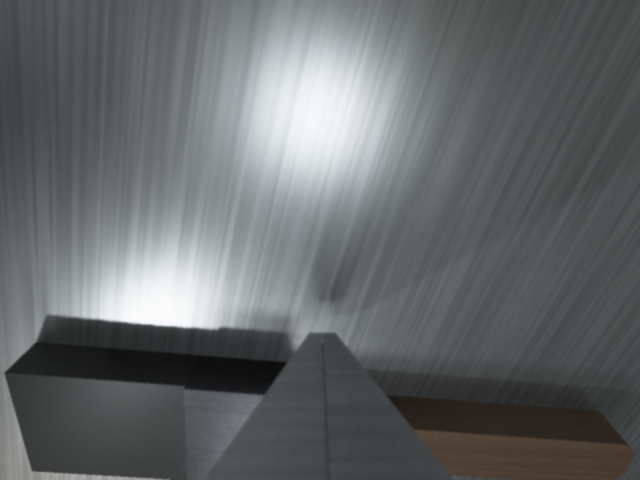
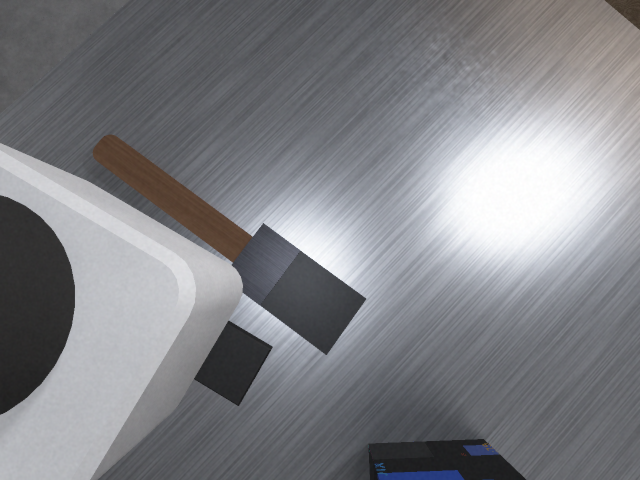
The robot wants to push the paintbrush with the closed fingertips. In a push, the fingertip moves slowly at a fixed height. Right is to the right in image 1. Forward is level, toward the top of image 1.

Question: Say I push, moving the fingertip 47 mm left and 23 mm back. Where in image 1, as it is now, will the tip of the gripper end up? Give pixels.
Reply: [156, 409]

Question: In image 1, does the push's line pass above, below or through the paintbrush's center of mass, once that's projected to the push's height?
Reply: Above it

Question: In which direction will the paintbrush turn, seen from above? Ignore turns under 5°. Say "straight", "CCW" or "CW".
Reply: CCW

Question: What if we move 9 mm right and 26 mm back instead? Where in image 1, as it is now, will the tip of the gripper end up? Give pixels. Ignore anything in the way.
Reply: [351, 413]

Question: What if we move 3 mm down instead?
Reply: [321, 334]
